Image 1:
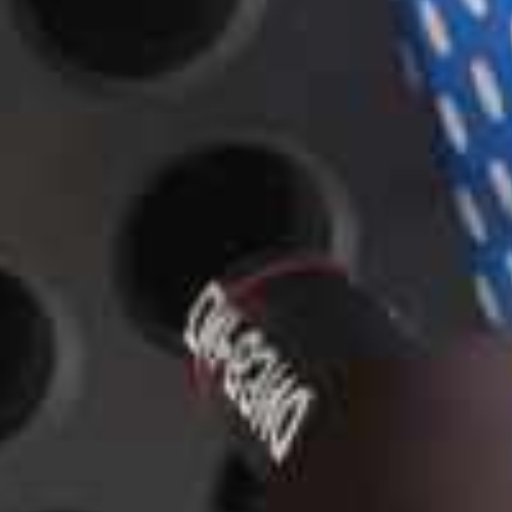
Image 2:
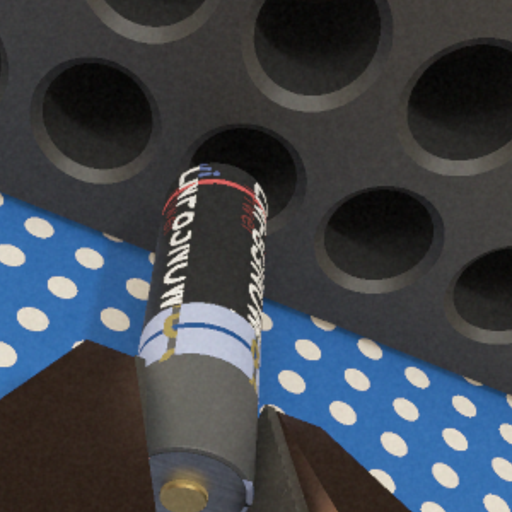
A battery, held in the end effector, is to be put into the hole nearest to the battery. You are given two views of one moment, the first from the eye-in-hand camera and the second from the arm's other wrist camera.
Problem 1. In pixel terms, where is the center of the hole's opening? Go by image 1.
[237, 251]
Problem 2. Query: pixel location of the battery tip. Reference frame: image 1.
[278, 339]
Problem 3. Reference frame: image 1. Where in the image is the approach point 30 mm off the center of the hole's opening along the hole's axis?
[333, 366]
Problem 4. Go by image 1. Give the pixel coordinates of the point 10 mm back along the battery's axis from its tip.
[311, 375]
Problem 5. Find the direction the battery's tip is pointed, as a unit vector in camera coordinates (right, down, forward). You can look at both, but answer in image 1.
[-0.38, -0.30, 0.88]
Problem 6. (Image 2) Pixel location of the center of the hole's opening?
[240, 184]
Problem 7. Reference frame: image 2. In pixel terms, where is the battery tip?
[215, 208]
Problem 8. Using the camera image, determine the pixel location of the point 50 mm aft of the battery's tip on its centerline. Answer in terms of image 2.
[193, 411]
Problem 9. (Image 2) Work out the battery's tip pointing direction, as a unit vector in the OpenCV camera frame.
[0.12, -0.76, 0.64]
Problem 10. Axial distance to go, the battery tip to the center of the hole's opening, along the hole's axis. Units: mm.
12 mm
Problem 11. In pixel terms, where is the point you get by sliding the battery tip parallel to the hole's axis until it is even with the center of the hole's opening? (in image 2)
[221, 171]
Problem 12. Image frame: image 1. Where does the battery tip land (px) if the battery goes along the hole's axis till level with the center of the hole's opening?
[242, 294]
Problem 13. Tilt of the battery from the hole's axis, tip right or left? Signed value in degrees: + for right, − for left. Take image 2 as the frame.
-1.8
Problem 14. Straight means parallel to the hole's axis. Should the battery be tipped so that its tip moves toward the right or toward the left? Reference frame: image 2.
Its tip should move toward the right.
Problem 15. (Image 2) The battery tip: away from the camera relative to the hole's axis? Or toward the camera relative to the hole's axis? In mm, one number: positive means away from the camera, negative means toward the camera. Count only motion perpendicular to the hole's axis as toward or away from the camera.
-2
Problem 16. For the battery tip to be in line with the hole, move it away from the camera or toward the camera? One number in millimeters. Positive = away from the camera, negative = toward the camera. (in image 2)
2
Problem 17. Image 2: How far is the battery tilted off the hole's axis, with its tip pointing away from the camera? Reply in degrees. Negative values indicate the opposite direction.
-1.1
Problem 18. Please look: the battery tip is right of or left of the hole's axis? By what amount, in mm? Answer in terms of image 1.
0 mm
